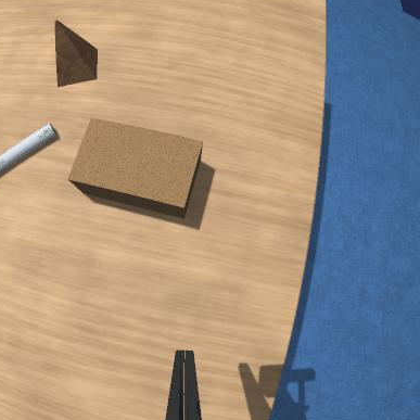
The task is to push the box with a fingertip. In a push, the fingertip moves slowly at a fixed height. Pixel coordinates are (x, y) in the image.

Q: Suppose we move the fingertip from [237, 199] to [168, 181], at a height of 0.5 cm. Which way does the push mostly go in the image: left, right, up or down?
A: left

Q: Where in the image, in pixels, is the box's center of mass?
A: [137, 168]

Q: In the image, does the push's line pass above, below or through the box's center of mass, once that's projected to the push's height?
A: Through it

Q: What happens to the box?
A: It slides along with almost no turn.
